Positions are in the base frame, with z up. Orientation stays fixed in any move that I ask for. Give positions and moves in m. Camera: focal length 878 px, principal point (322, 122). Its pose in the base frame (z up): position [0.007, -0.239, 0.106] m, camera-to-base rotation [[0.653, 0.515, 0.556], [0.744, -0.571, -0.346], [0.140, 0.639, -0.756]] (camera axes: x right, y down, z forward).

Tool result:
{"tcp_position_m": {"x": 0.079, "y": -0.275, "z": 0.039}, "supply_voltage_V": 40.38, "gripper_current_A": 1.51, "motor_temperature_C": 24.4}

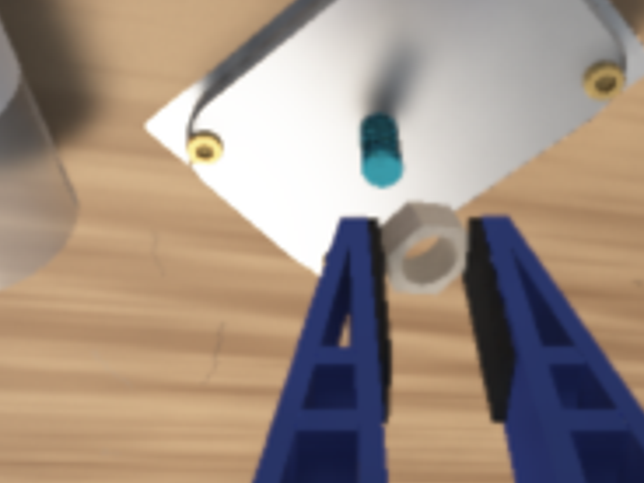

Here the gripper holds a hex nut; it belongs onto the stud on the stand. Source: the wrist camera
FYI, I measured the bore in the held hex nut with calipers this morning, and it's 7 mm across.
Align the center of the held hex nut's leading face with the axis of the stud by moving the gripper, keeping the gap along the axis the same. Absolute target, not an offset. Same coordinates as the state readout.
{"x": 0.079, "y": -0.279, "z": 0.039}
